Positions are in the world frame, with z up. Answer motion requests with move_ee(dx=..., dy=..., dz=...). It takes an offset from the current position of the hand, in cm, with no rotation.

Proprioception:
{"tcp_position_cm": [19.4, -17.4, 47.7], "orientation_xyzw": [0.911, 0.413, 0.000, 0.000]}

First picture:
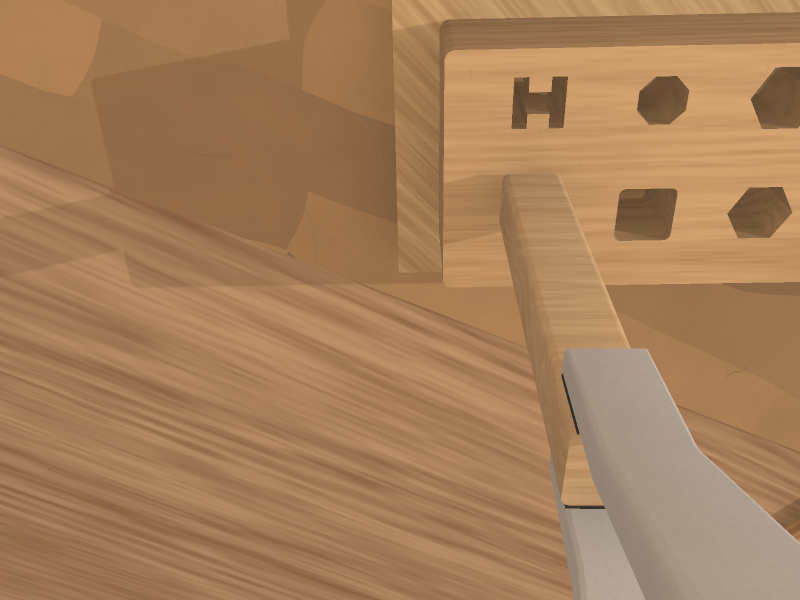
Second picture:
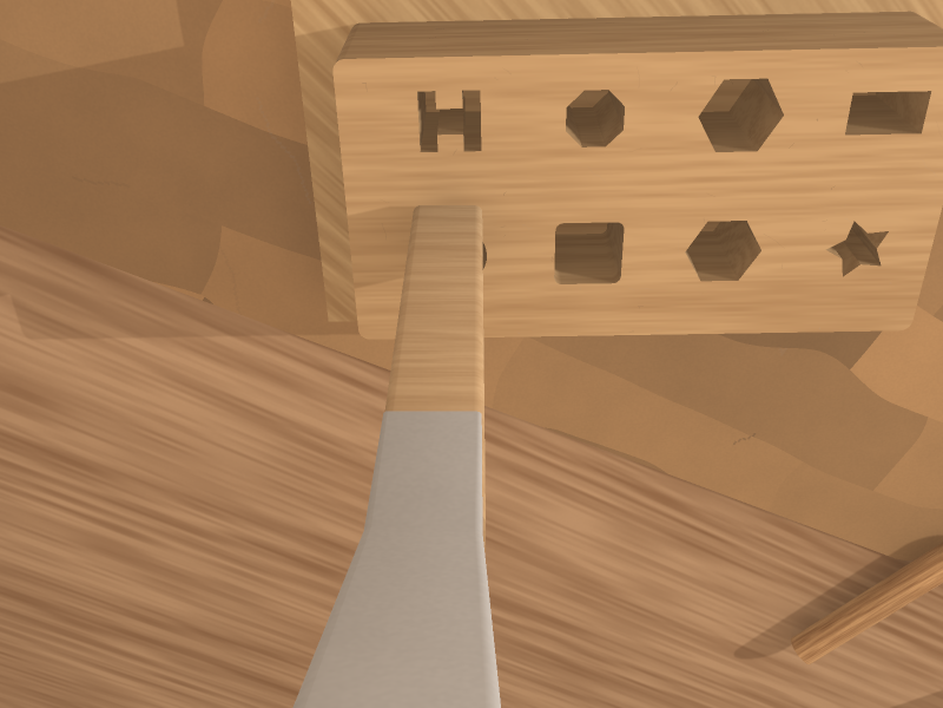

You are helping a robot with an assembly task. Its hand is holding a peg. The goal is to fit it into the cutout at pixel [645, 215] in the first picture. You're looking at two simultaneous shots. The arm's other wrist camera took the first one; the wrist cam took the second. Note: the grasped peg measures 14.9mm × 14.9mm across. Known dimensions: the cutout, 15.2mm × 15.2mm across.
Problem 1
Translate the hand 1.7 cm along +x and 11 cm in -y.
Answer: move_ee(dx=1.7, dy=-11.0, dz=0.0)
